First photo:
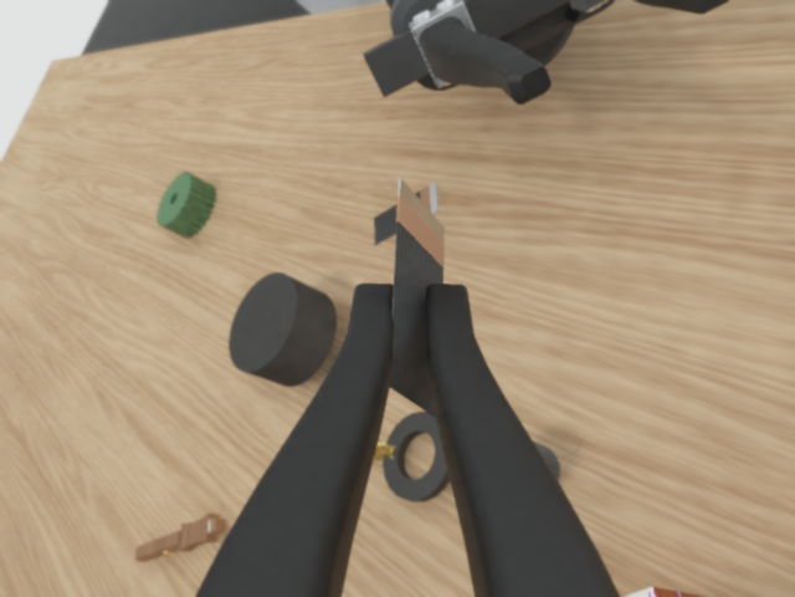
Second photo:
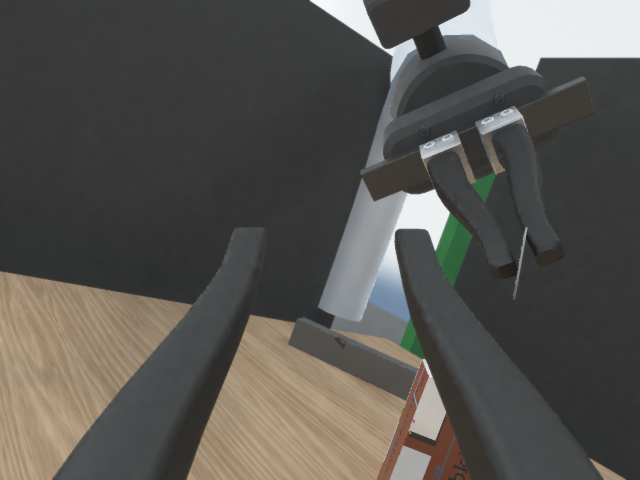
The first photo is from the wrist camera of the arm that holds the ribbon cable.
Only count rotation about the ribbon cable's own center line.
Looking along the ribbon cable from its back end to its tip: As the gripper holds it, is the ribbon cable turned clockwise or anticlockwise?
anticlockwise
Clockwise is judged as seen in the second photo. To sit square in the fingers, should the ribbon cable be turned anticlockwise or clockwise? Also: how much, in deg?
30° anticlockwise
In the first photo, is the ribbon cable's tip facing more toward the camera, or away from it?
away
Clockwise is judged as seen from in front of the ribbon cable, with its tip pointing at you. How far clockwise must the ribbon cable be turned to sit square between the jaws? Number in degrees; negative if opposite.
-30
